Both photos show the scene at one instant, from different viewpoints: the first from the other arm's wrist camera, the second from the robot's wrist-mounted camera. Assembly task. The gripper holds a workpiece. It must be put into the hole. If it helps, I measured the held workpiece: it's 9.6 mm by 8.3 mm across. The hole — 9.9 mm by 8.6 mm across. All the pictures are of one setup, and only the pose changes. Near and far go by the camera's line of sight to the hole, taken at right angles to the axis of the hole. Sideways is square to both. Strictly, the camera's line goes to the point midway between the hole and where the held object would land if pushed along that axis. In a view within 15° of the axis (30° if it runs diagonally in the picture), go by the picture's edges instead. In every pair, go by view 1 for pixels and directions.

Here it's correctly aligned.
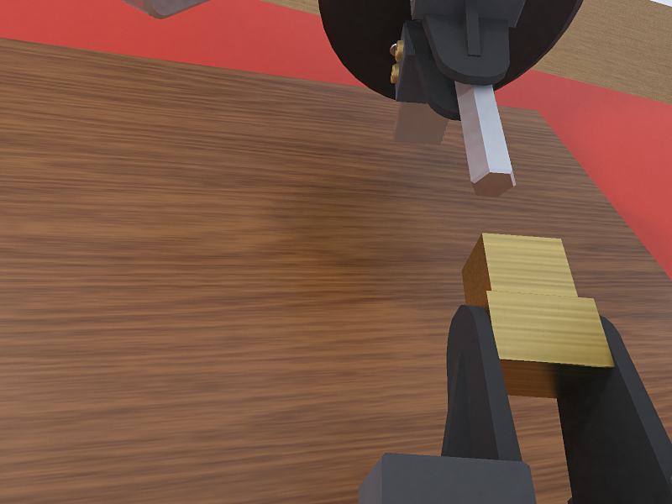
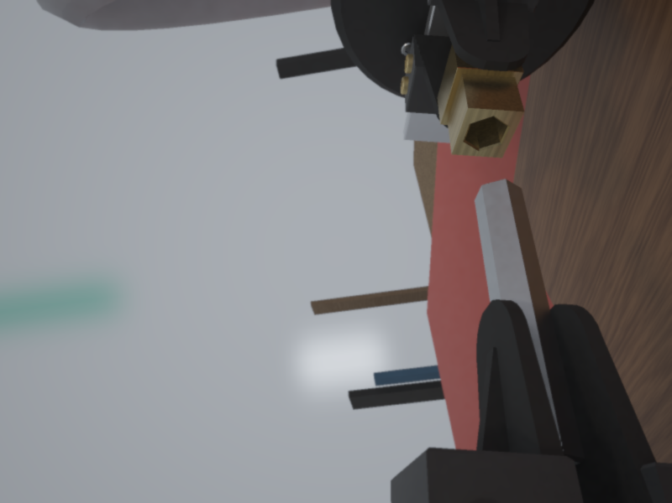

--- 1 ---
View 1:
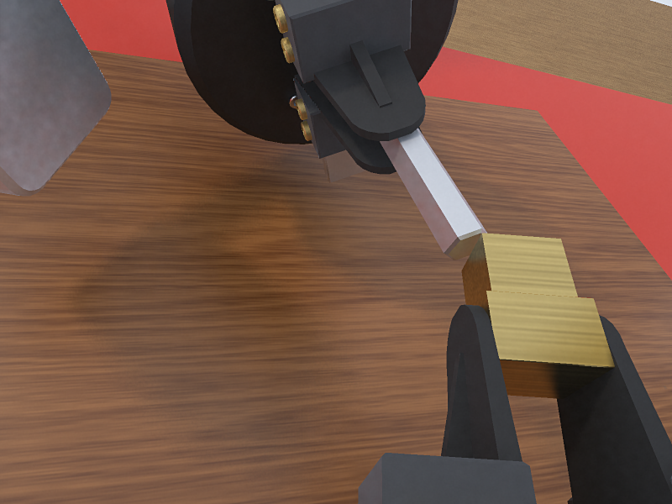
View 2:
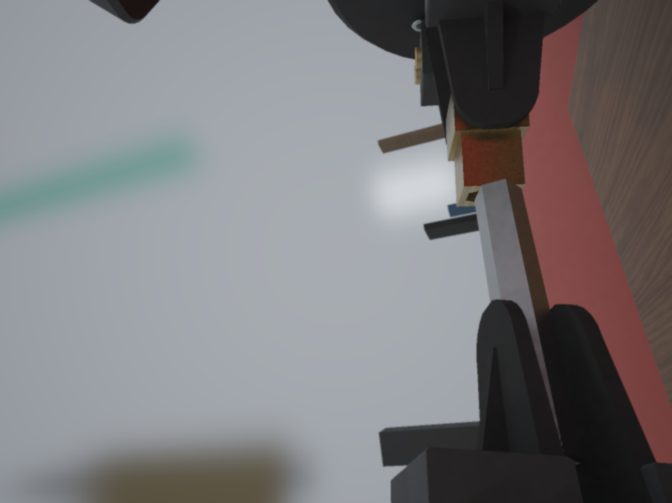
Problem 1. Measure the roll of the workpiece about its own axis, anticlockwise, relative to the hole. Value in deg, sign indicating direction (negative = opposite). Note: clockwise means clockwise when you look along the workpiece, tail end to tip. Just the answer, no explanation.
-10

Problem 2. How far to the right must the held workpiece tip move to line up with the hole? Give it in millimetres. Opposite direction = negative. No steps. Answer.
+6.8

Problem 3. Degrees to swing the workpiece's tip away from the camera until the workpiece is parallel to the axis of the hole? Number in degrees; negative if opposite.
-9

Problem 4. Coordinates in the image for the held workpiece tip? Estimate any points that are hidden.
[468, 247]

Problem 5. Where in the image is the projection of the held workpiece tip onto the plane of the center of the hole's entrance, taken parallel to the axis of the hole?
[469, 254]

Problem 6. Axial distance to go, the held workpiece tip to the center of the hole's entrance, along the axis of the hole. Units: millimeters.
1.7 mm

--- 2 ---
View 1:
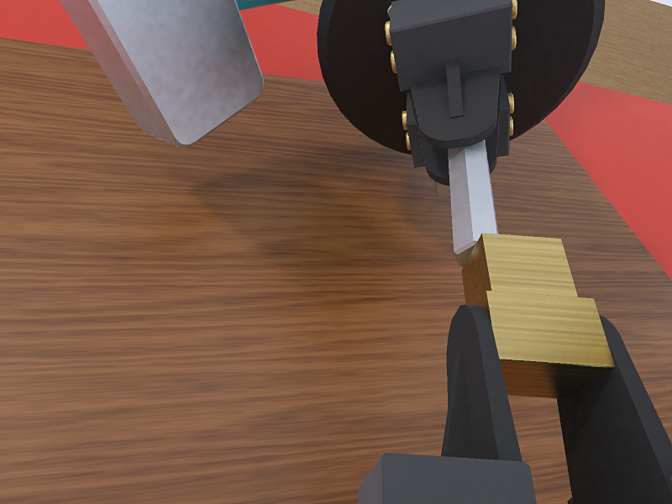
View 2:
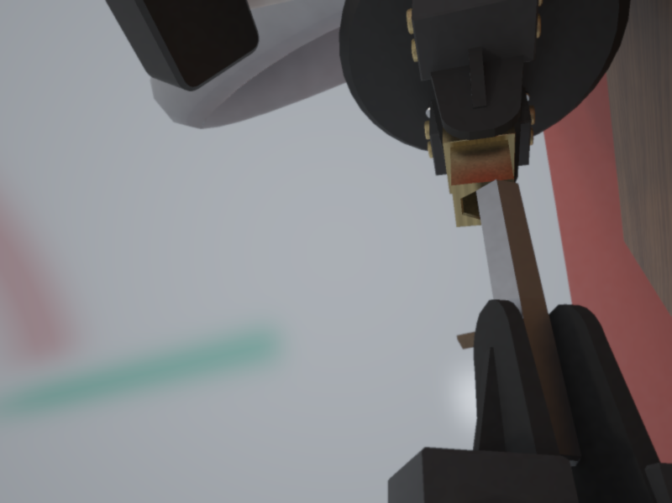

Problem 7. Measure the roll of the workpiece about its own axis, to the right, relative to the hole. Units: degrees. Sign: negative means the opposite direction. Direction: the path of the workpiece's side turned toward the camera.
+3

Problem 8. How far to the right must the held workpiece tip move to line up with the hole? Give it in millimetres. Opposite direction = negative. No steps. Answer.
+5.4

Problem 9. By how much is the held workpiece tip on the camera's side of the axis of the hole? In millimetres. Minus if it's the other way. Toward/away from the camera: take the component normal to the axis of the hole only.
-0.8

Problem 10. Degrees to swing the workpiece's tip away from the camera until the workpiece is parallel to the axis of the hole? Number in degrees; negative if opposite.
+5

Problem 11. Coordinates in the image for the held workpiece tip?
[478, 258]

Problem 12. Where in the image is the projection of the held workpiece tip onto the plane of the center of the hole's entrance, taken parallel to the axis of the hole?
[478, 262]

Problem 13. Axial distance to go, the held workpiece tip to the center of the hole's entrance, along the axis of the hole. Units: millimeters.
1.0 mm

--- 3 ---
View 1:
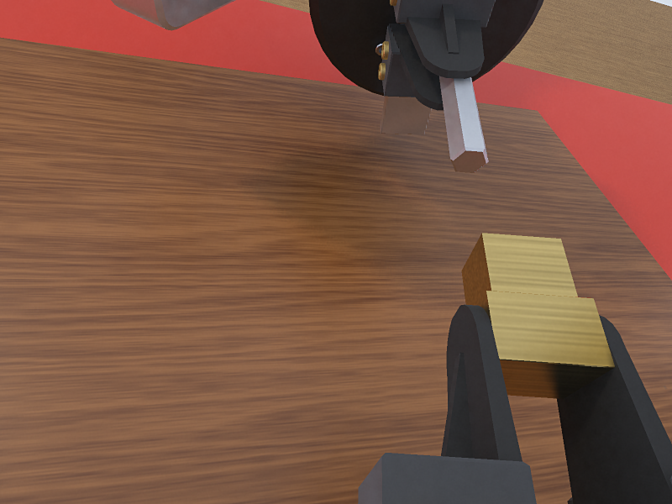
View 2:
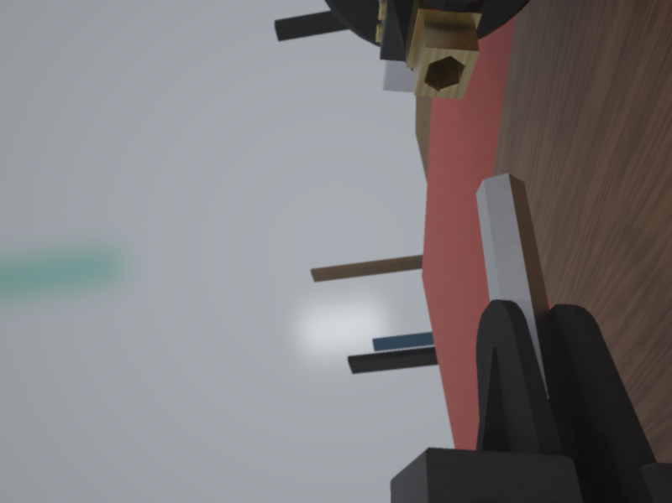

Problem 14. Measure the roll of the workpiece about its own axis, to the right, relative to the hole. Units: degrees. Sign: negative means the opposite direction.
0

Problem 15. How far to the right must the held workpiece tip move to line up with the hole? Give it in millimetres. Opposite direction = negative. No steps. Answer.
+4.2

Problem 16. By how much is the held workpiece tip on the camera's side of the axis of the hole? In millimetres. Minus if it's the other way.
-8.1

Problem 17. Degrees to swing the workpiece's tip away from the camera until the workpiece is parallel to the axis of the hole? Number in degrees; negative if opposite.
0

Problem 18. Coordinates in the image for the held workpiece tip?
[469, 162]

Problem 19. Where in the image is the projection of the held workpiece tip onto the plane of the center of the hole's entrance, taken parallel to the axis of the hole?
[489, 280]

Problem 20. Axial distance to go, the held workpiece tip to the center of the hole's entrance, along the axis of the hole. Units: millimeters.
34.3 mm

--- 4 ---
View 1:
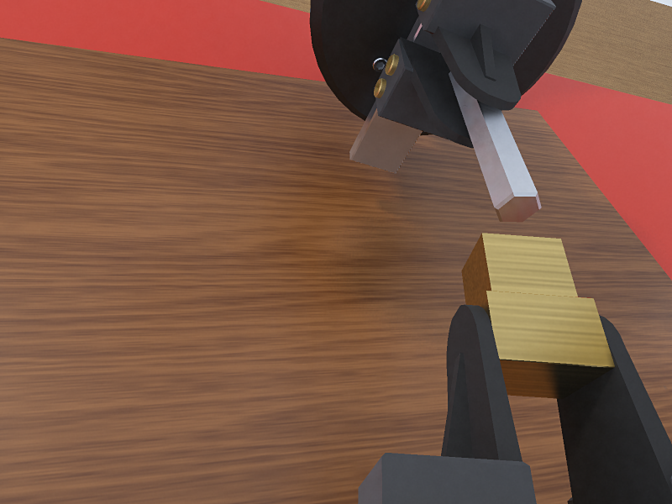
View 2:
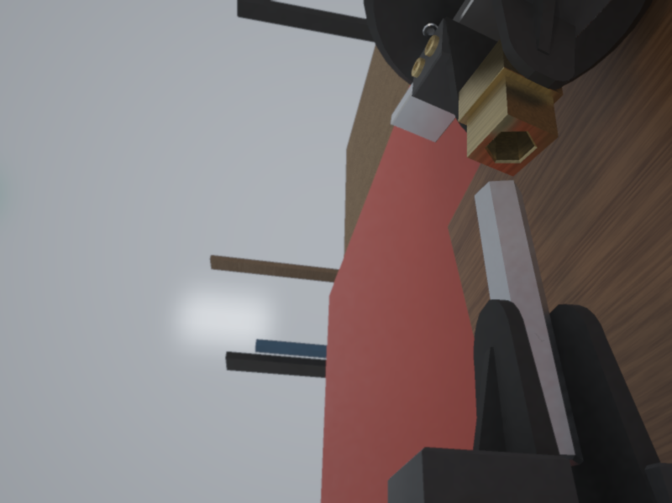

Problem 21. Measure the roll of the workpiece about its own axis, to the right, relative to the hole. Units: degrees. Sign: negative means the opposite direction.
-2

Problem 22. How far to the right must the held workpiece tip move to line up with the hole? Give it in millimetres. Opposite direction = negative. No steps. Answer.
-3.6

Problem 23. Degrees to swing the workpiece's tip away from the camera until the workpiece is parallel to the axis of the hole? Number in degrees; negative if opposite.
+3

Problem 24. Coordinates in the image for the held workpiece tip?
[518, 209]

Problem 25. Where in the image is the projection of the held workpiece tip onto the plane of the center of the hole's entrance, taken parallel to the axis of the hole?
[529, 253]

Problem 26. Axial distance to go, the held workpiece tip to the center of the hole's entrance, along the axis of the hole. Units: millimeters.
10.7 mm
